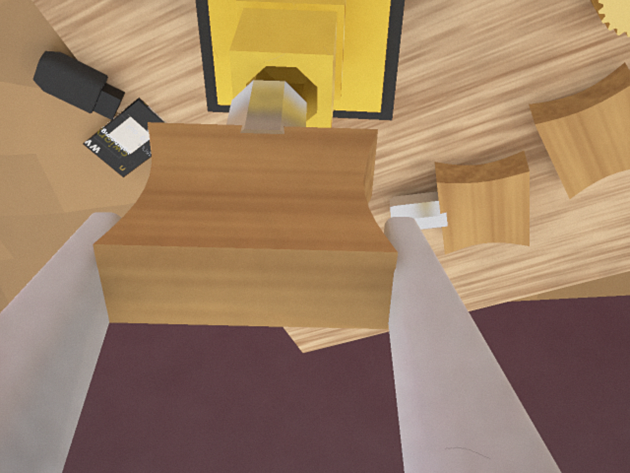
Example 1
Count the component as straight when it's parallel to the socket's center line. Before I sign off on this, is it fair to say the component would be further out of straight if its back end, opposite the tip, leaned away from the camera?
No

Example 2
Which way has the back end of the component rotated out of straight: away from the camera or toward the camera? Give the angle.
Toward the camera, 7°

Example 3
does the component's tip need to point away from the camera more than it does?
no

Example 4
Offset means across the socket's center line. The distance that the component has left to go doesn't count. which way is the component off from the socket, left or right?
left

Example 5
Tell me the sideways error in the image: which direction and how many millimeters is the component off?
Left, 2.4 mm

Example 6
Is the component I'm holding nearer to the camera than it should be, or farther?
It's nearer than it should be.

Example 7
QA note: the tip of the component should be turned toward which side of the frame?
Right
